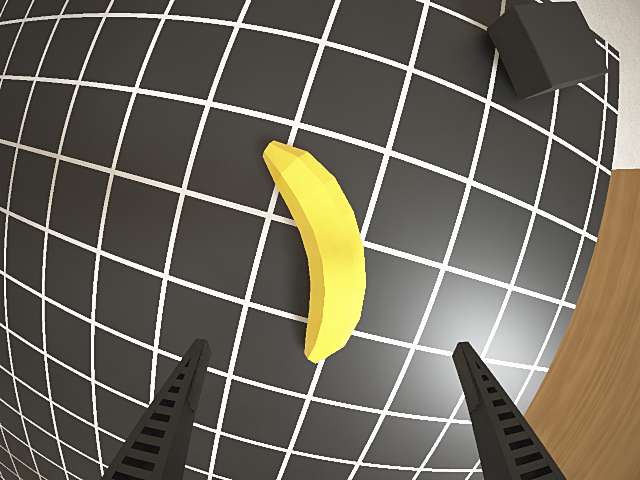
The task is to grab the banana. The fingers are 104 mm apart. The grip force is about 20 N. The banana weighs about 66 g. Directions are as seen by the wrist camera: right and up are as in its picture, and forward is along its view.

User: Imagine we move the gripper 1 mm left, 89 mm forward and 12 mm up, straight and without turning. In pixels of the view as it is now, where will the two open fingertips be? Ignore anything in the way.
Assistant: [249, 287] and [403, 290]

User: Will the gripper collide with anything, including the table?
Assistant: Yes.
